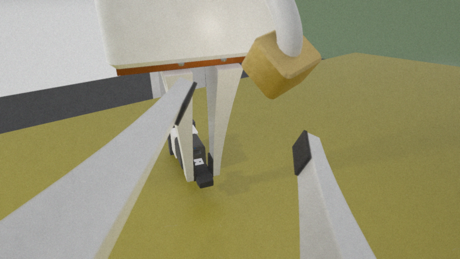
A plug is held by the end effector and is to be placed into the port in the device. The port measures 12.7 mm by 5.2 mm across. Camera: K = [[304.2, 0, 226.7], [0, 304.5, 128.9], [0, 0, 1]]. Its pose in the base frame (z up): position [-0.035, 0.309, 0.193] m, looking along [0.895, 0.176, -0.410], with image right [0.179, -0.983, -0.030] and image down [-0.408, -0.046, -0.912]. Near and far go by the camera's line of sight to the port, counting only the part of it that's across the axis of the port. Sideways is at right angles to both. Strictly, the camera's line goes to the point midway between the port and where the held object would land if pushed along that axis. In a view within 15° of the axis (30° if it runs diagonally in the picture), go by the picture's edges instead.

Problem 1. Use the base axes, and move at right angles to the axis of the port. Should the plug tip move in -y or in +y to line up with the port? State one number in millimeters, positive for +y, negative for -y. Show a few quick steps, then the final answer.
Move right ≈ 3.3 mm, along [0.47, -0.81, 0.35]
Move away from the camera ≈ -0.6 mm, along [0.17, -0.30, -0.94]
y: 3.3 × -0.81 + -0.6 × -0.3 = -2.5 mm
Answer: -2.5
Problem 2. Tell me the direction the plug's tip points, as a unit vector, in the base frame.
[0.85, 0.50, 0.16]
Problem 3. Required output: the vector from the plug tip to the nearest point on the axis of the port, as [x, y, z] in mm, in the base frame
[1.4, -2.5, 1.8]
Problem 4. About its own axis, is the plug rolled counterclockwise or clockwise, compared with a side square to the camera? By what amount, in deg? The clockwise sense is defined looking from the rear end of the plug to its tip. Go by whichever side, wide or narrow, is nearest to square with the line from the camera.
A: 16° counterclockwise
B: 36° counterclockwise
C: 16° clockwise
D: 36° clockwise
C
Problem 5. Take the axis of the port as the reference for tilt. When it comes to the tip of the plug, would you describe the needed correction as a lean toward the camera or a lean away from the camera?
Away
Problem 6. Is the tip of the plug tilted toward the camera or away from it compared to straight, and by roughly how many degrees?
Toward the camera, 8°
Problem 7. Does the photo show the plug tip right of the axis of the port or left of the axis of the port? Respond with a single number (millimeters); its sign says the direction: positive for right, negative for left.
-3.3
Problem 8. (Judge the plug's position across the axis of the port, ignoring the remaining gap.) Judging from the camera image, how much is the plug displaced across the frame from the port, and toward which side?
3.3 mm toward the left
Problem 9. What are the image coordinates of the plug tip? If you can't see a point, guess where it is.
(196, 160)
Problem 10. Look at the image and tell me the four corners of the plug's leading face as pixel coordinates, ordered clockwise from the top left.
(190, 160), (201, 157), (201, 161), (190, 163)
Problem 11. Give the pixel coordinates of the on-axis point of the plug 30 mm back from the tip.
(204, 178)
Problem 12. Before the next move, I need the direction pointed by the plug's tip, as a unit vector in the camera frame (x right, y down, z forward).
[-0.34, -0.51, 0.79]
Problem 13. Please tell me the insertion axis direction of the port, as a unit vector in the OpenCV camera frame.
[-0.34, -0.38, 0.86]
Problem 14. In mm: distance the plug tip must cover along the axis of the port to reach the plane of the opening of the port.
14.9 mm
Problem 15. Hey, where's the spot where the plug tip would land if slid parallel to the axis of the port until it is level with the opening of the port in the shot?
(193, 154)
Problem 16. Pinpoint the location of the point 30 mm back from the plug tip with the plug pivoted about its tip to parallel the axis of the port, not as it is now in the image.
(203, 174)
